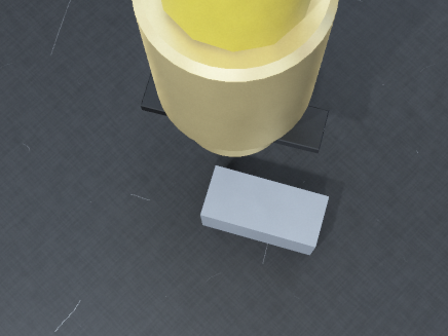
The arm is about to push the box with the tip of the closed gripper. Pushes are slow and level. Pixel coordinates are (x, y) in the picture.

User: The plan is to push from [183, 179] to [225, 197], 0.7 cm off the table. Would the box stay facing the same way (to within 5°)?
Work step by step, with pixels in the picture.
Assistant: In the picture, it goes mostly right.
The center of mass is at [263, 211].
The push's line passes through the center of mass.
Pushing right, through the center of mass, slides it with almost no turn.
Answer: Yes.
